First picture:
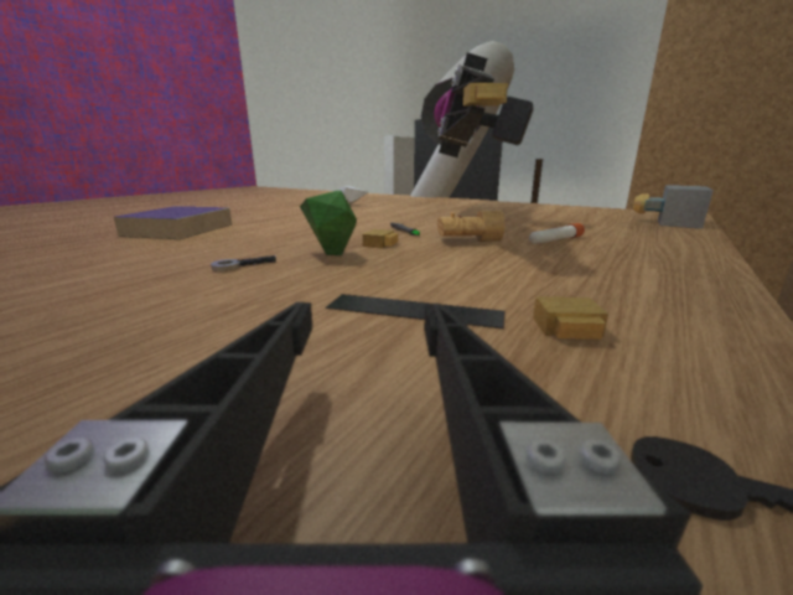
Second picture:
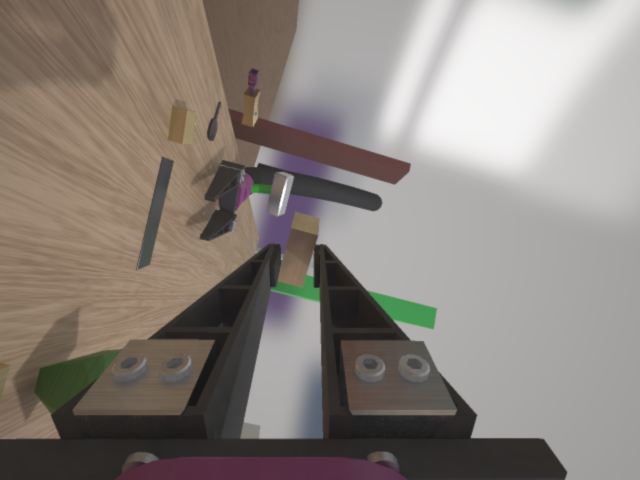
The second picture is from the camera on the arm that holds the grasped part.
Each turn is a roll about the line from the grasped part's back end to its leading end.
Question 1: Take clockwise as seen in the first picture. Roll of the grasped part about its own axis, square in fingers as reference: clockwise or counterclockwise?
counterclockwise

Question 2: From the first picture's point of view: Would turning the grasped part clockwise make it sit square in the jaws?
yes

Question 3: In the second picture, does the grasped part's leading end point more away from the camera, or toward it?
away
